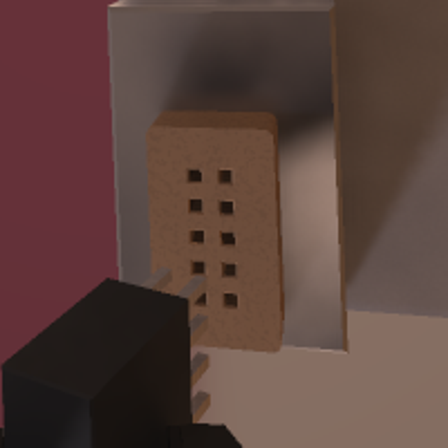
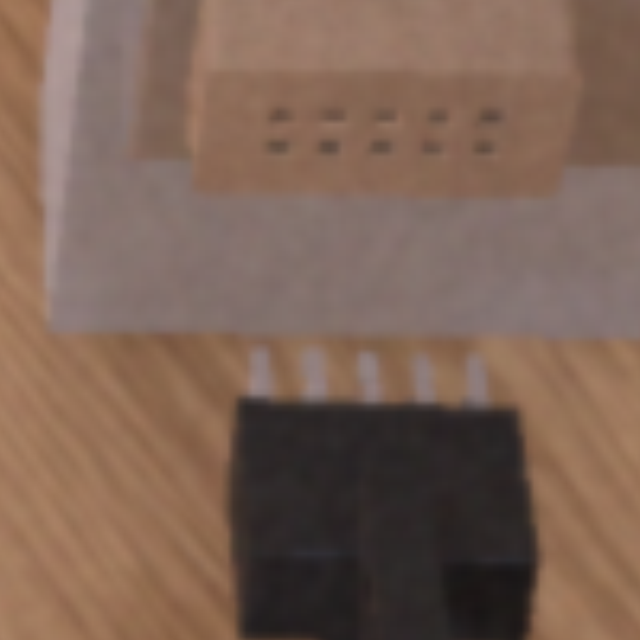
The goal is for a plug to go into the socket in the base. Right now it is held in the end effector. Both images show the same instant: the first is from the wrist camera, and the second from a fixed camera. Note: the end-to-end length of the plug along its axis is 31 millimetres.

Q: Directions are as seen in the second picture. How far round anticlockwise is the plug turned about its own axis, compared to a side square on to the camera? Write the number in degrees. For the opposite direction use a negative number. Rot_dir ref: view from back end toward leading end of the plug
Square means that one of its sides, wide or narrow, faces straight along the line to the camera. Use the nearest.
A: -11
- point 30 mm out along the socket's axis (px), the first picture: (183, 332)
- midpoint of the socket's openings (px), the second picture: (385, 134)
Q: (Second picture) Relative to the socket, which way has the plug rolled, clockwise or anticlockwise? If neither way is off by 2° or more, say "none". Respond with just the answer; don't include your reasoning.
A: none
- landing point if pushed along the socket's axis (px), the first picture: (213, 261)
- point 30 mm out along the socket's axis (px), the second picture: (405, 397)
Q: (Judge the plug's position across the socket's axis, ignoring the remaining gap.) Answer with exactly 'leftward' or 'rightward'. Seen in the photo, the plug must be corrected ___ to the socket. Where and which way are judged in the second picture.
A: rightward
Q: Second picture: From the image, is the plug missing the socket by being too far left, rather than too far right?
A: Yes
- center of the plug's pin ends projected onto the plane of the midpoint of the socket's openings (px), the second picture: (346, 133)
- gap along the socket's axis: 28.1 mm
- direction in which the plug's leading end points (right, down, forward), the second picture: [-0.03, -0.53, 0.85]
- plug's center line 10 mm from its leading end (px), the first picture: (149, 395)
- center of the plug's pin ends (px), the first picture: (186, 354)
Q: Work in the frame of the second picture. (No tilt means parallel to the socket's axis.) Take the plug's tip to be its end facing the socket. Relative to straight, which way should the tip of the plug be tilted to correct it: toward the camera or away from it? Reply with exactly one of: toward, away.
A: toward
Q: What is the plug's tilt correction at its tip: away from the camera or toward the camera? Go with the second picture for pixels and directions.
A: The tip needs 17° toward the camera.
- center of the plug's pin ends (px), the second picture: (363, 379)
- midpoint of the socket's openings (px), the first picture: (212, 238)
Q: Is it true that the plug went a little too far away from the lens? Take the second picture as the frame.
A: No
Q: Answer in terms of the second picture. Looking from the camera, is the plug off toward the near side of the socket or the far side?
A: Near side
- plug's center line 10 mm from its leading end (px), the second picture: (371, 448)
